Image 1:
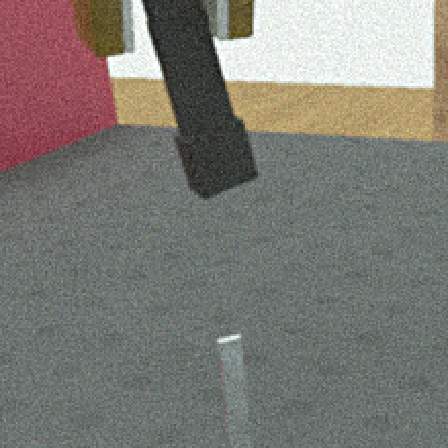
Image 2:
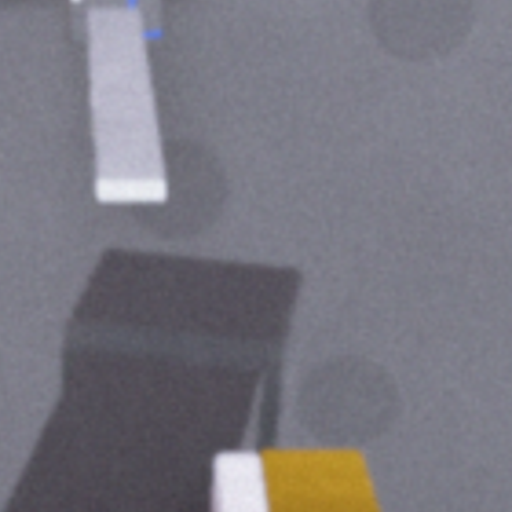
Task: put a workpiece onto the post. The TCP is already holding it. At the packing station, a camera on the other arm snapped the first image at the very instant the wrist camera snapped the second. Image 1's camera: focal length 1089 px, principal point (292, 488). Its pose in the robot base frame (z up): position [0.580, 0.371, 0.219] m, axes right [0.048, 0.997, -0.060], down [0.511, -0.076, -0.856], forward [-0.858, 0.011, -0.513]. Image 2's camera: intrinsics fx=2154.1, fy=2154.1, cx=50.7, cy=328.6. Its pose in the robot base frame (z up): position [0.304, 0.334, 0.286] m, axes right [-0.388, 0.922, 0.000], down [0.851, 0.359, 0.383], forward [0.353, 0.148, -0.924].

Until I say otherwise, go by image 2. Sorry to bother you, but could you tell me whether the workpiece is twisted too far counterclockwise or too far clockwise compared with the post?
Clockwise
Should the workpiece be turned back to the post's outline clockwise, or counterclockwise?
counterclockwise
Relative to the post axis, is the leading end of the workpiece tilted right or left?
Right
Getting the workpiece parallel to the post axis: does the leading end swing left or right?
Left
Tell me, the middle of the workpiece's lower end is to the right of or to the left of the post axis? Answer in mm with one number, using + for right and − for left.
+3.5
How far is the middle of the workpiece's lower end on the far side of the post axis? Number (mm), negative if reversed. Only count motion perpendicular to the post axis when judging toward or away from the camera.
-1.9
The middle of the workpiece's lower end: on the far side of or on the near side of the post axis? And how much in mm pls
Near side, 1.9 mm
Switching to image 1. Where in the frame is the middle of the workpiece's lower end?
(224, 183)
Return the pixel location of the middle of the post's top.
(229, 338)
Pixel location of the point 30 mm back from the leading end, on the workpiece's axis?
(182, 39)
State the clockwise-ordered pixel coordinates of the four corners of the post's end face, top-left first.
(216, 340), (238, 335), (241, 337), (219, 342)
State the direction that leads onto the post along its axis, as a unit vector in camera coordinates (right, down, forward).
[0.06, 0.86, 0.51]
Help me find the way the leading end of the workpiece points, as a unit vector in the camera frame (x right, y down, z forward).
[0.24, 0.78, 0.58]
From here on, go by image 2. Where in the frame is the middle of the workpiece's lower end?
(198, 323)
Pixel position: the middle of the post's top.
(131, 189)
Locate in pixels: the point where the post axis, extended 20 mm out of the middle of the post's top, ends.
(141, 280)
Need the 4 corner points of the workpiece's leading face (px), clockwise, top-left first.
(102, 245), (305, 267), (293, 400), (96, 377)
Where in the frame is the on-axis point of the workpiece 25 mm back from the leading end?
(133, 499)
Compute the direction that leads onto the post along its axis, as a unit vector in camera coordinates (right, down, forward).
[0.00, -0.38, 0.92]
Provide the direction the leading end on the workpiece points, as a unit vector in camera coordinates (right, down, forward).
[0.20, -0.38, 0.90]
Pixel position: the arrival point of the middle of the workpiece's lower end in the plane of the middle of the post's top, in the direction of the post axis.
(171, 161)
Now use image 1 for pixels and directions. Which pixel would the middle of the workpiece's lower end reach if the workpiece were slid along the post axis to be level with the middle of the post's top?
(238, 332)
